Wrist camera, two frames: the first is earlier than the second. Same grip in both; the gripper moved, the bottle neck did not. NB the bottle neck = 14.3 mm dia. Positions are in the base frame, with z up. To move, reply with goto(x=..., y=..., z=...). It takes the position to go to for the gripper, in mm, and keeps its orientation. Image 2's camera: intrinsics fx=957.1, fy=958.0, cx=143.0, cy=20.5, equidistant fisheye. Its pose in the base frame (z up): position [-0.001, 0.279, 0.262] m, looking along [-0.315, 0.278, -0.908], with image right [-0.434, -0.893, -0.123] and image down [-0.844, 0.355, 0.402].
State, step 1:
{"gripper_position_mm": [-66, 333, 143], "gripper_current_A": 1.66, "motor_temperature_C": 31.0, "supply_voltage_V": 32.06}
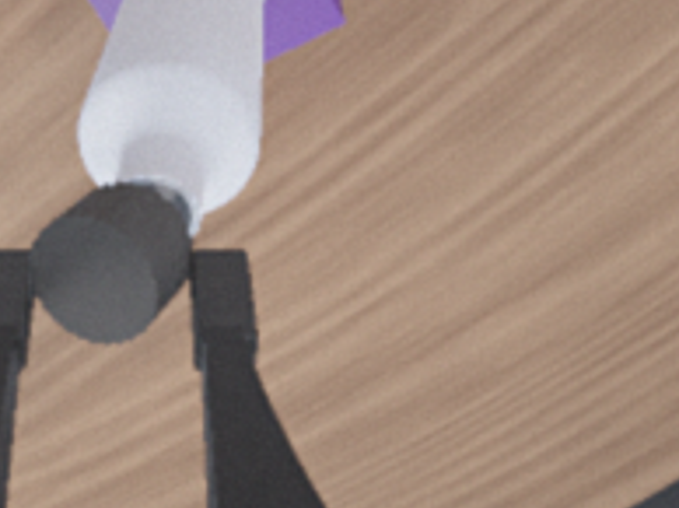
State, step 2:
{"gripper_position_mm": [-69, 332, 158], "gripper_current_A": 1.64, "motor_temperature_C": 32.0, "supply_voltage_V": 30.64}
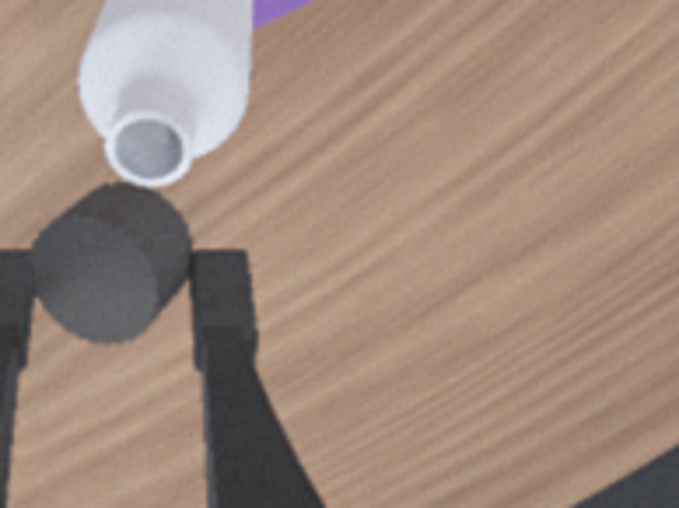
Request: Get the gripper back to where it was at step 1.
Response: goto(x=-66, y=333, z=143)
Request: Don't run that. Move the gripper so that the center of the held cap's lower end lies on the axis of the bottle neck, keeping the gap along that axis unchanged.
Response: goto(x=-67, y=331, z=158)
